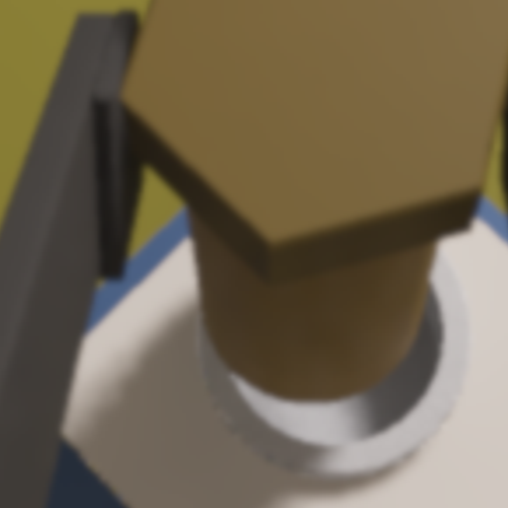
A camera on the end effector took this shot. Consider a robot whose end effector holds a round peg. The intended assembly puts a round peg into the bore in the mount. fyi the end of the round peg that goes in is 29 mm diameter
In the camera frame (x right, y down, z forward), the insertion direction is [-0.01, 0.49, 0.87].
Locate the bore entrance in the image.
(334, 329)
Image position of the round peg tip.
(311, 294)
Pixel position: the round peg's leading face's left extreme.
(212, 293)
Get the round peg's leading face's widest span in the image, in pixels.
196
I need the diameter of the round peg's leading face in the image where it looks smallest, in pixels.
193
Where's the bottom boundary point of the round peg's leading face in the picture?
(310, 394)
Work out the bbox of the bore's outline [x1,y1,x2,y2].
[225, 222, 444, 443]
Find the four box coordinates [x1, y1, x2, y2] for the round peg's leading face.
[213, 200, 408, 393]
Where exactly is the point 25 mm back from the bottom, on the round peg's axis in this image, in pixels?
(314, 231)
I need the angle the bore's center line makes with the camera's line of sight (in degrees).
13
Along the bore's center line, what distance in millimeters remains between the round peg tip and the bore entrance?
Unclear from nearly end-on: about 5 to 28 mm. A look from the side would settle it.
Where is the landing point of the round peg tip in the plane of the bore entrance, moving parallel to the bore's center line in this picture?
(311, 309)
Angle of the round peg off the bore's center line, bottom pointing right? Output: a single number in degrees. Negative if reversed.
-1
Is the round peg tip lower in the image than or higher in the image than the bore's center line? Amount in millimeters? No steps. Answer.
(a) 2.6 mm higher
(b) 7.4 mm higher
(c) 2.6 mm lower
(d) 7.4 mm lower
a
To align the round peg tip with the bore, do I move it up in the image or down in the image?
Down
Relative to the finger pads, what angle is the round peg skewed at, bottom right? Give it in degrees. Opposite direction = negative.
-1
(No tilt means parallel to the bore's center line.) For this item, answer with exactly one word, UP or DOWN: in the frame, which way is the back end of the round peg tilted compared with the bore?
UP
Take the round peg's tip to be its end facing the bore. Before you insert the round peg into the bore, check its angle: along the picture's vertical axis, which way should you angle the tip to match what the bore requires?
Up
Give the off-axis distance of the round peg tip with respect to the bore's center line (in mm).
4.1
